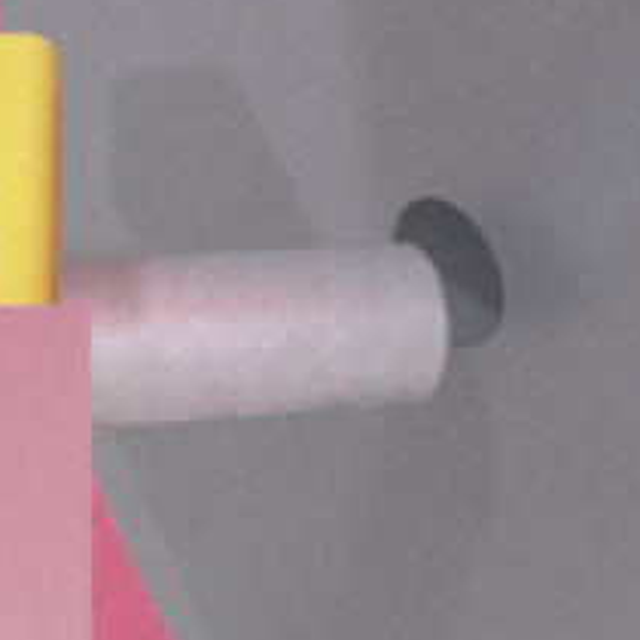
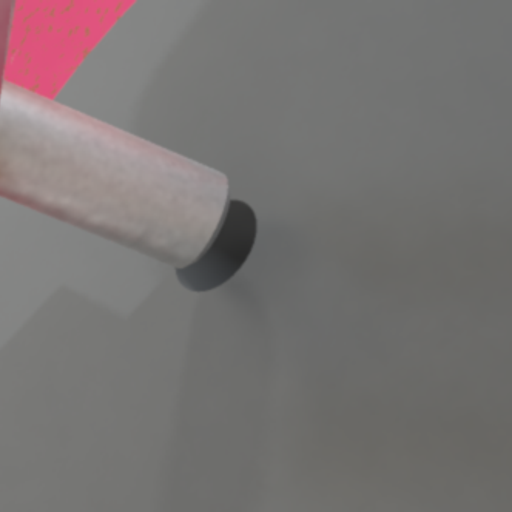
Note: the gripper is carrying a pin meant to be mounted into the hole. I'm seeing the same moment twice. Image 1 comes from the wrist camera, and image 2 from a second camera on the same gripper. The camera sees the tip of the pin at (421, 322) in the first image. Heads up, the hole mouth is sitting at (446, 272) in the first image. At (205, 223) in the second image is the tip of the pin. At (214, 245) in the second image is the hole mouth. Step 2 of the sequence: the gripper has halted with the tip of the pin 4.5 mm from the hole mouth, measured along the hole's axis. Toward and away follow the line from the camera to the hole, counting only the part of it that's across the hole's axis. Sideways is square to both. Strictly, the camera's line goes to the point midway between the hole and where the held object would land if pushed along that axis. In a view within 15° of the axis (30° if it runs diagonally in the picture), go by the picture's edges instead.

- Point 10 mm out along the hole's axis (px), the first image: (332, 322)
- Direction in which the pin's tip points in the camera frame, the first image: [0.96, -0.05, 0.27]
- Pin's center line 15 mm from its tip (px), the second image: (72, 168)
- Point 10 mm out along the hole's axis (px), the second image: (149, 205)
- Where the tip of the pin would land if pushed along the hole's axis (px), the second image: (234, 242)
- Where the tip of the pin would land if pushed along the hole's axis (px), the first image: (471, 299)

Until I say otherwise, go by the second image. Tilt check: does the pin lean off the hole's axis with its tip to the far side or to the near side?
Near side

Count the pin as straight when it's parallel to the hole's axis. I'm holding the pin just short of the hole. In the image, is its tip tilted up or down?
Up

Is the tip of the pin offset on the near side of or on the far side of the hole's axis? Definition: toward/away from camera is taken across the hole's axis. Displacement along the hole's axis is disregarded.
Near side

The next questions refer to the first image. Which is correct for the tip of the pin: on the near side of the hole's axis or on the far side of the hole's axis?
Near side
